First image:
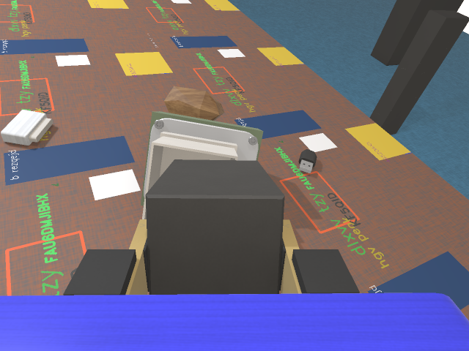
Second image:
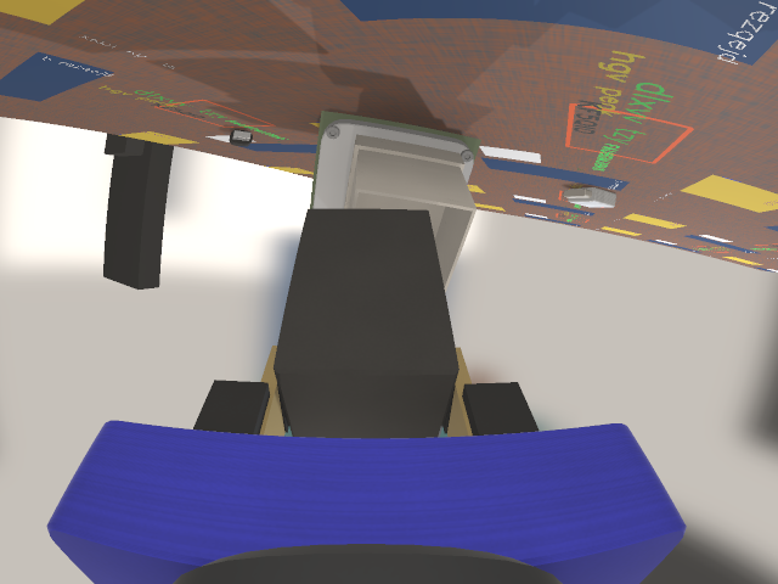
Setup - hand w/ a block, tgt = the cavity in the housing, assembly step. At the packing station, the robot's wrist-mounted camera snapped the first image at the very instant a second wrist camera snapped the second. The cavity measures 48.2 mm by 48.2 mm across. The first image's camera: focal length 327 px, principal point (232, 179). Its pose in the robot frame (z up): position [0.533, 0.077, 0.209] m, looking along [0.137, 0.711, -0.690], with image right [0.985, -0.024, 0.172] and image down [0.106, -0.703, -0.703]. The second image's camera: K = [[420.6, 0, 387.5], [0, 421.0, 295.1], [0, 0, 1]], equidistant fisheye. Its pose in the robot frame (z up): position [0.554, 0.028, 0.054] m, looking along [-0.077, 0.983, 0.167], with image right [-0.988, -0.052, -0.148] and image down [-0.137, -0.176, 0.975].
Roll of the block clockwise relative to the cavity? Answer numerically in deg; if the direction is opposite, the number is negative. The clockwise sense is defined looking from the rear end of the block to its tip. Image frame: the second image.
-8.8
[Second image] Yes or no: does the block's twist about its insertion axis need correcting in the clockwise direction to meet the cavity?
Yes
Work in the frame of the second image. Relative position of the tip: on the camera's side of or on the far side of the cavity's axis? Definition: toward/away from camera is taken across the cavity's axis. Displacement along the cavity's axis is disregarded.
Camera's side
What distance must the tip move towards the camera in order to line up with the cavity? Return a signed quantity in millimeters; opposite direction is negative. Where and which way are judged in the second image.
-3.8
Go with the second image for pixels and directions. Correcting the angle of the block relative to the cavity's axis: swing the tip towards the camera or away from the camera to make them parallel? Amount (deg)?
0.0°
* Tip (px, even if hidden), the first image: (215, 199)
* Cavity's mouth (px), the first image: (188, 190)
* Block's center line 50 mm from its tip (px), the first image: (215, 231)
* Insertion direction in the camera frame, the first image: [-0.05, -0.21, 0.98]
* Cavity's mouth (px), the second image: (404, 248)
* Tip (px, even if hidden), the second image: (367, 255)
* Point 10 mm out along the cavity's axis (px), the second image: (405, 262)
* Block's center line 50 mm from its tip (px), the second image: (366, 347)
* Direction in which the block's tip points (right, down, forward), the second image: [-0.03, -0.68, 0.74]
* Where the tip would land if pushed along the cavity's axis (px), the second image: (367, 242)
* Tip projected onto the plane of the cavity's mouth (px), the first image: (215, 195)
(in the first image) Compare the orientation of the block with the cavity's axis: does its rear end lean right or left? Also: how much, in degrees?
0.0°
